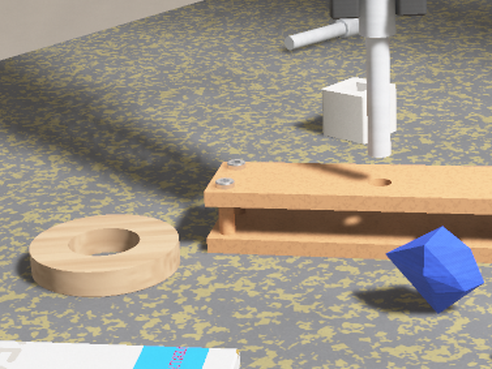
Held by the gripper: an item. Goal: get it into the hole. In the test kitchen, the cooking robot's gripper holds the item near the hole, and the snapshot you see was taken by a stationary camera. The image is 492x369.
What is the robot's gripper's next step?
It's lined up and straight, so push it straight in.
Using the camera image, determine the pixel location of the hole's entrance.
(379, 182)
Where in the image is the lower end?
(379, 153)
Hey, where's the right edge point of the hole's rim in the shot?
(391, 182)
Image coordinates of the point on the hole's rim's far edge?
(379, 178)
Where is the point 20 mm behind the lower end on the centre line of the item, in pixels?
(378, 90)
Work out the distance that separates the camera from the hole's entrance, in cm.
39.3 cm
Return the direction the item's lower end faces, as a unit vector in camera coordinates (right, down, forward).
[0.07, 0.95, 0.32]
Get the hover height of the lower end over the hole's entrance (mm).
9.2
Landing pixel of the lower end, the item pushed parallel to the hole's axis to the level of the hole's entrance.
(379, 182)
